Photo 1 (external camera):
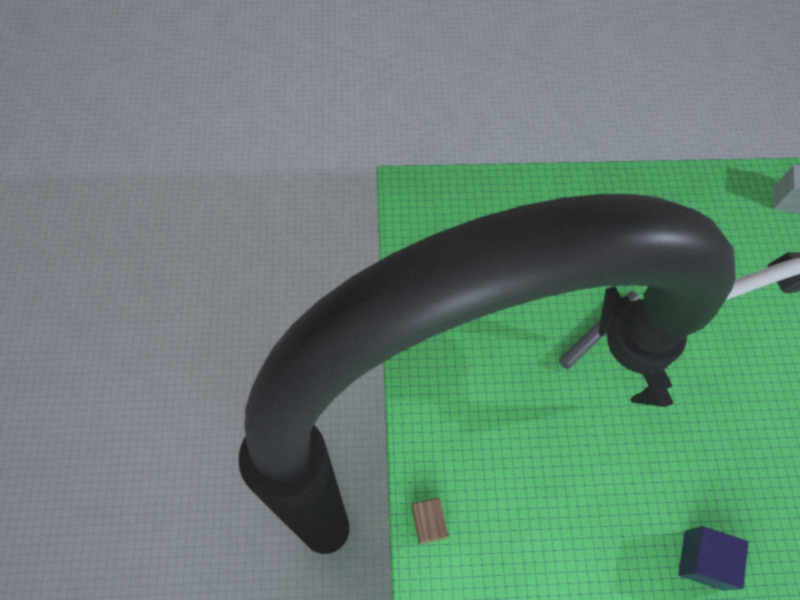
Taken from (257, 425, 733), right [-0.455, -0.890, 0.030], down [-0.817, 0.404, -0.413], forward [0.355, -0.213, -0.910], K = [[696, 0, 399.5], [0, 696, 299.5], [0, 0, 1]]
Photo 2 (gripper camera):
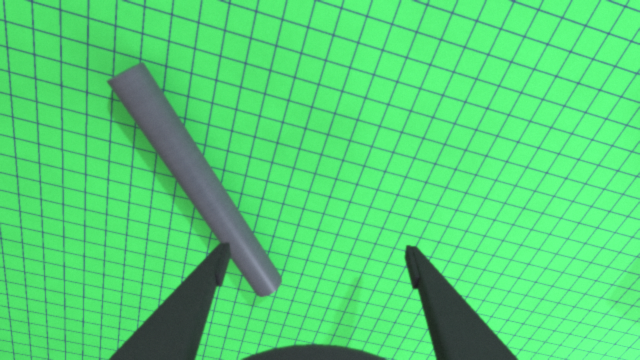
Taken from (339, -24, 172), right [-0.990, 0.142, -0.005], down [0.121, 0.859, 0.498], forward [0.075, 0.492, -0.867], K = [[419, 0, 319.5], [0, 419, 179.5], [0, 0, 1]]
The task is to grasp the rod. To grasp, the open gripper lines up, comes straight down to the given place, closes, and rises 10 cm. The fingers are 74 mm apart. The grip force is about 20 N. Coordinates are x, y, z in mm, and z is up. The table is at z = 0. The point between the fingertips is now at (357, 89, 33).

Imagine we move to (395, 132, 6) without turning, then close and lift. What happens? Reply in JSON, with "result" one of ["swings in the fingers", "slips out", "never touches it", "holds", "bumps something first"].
{"result": "slips out"}

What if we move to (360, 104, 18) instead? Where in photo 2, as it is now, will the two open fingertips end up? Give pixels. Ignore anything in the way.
(238, 254) and (395, 256)

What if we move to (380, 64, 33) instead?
(159, 206) and (344, 209)

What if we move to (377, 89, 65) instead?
(161, 311) and (366, 314)

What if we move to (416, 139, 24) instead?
(144, 326) and (289, 328)

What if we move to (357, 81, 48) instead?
(217, 256) and (410, 259)

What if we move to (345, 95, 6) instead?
(267, 220) and (420, 222)

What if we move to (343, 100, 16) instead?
(271, 240) and (429, 243)
